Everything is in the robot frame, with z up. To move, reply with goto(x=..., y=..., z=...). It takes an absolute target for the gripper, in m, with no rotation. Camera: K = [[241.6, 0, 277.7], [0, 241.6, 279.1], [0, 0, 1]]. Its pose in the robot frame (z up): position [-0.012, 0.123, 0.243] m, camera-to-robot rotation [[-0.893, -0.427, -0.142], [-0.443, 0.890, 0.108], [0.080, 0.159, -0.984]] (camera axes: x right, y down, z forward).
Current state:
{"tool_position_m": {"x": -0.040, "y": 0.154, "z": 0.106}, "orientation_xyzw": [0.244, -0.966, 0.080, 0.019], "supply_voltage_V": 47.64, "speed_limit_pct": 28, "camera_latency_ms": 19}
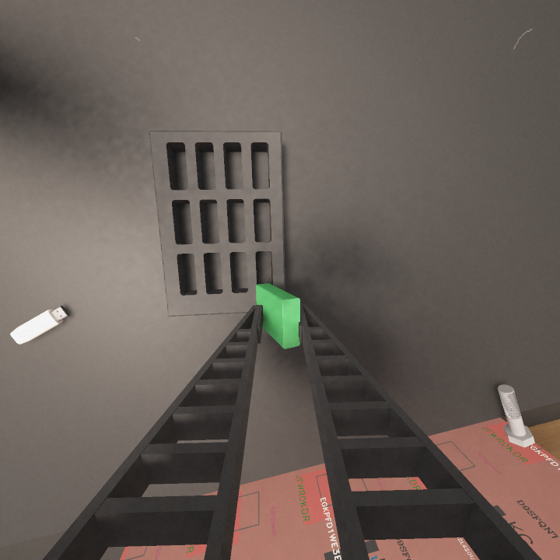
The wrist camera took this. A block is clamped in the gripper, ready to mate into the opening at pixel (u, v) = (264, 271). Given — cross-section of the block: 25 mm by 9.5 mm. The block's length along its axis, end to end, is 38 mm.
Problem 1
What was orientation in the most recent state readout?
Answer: [0.244, -0.966, 0.080, 0.019]
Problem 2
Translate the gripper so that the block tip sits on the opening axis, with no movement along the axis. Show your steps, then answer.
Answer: Now at {"x": -0.040, "y": 0.154, "z": 0.106}
Move by {"x": 0.008, "y": -0.018, "z": 0.000}
x: -0.040 + 0.008 = -0.032
y: 0.154 - 0.018 = 0.136
z: 0.106 + 0.000 = 0.106
Answer: goto(x=-0.032, y=0.136, z=0.106)
